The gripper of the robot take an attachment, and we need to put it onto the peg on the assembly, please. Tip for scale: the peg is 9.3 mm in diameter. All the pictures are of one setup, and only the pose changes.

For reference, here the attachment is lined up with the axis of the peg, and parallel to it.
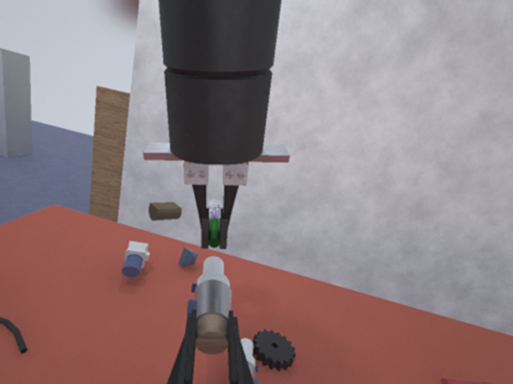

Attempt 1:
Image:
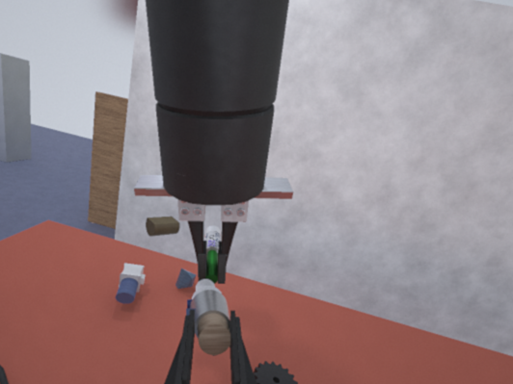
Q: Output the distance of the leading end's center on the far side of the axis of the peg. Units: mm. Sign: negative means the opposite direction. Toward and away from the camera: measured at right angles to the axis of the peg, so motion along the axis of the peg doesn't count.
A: 1.8
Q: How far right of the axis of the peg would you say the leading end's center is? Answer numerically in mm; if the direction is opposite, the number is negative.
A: -4.4
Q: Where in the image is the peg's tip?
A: (211, 279)
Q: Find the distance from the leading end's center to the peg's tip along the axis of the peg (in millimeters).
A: 8.3

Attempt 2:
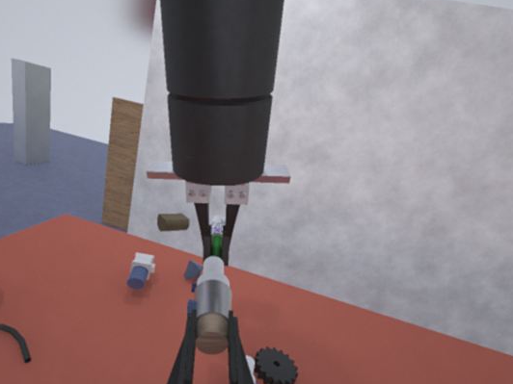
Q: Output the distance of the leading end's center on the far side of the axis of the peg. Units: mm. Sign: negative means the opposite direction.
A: -12.5
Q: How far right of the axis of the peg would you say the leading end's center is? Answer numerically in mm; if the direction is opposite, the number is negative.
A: -1.1
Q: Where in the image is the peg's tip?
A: (215, 260)
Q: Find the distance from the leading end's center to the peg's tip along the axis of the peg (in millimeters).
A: 25.2

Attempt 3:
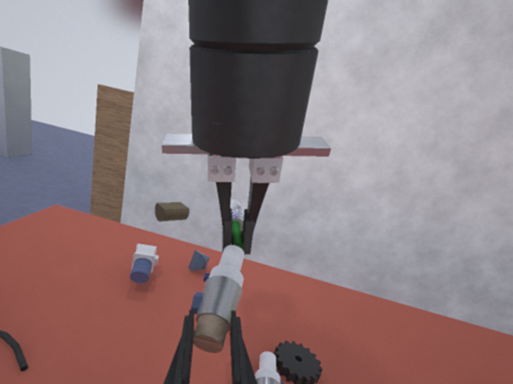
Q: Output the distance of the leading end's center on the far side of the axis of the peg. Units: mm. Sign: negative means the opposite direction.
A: -2.1
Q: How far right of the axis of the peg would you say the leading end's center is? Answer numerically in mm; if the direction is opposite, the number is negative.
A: -3.2
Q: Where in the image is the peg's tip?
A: (237, 248)
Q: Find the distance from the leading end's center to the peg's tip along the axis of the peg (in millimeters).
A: 8.8

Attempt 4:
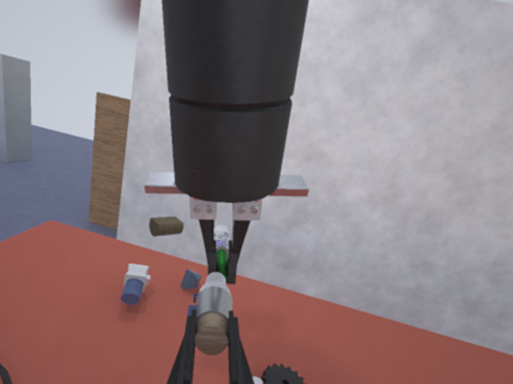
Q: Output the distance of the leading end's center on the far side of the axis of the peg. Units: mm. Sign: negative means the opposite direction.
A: -0.2
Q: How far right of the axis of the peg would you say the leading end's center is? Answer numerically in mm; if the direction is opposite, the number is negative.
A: -4.6
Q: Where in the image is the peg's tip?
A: (222, 279)
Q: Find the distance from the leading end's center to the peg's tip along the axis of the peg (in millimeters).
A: 1.7

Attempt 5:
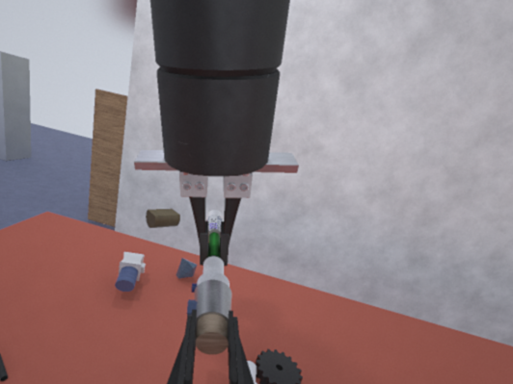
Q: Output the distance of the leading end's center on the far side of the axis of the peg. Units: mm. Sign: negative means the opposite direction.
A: 0.0
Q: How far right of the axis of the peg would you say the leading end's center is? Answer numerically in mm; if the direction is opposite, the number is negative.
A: 0.0
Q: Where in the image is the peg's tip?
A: (213, 260)
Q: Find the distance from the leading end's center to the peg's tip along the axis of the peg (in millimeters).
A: 5.6

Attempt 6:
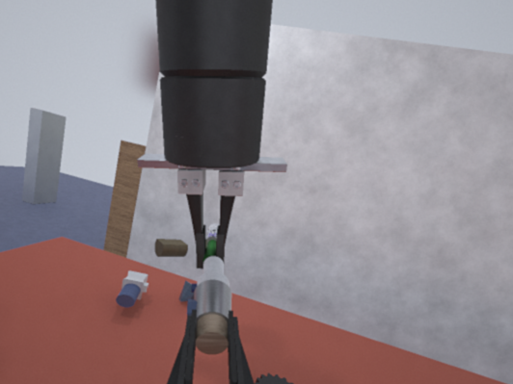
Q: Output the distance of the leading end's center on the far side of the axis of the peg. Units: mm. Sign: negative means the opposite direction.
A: -2.3
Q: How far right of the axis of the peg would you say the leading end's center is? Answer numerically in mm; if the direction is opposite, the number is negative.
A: 3.7
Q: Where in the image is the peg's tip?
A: (209, 261)
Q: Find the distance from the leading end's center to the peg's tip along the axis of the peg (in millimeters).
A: 9.4

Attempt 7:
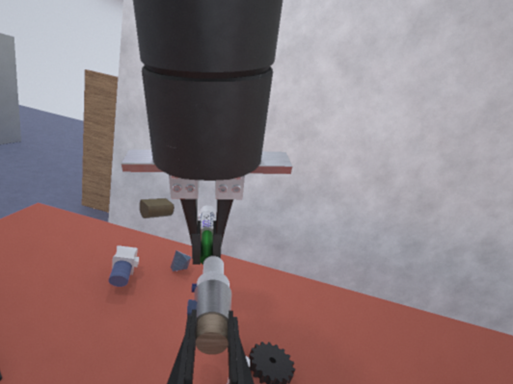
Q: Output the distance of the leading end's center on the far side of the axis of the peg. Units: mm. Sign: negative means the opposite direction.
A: 1.0
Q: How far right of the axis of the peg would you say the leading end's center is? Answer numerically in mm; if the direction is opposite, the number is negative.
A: 5.3
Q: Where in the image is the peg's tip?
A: (206, 260)
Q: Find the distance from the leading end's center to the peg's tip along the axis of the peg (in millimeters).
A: 3.2
